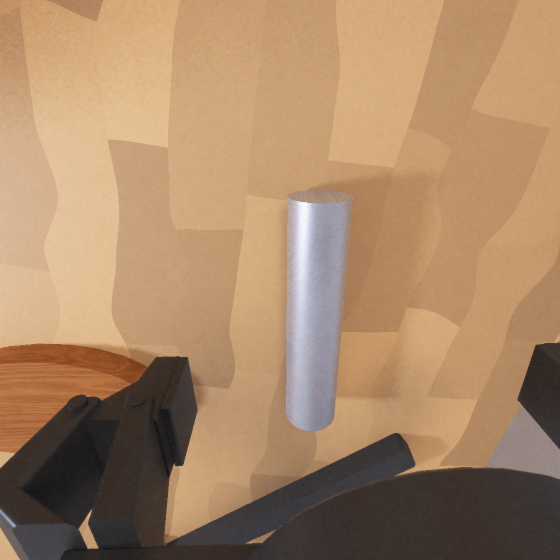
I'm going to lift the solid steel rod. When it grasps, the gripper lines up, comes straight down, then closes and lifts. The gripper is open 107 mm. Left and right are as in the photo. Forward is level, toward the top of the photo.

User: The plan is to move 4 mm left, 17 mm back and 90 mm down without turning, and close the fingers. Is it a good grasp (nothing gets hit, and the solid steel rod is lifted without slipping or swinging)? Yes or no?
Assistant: Yes

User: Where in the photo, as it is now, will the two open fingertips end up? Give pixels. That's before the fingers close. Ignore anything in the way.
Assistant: (222, 298) and (408, 291)

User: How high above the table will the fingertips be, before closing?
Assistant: 12 mm
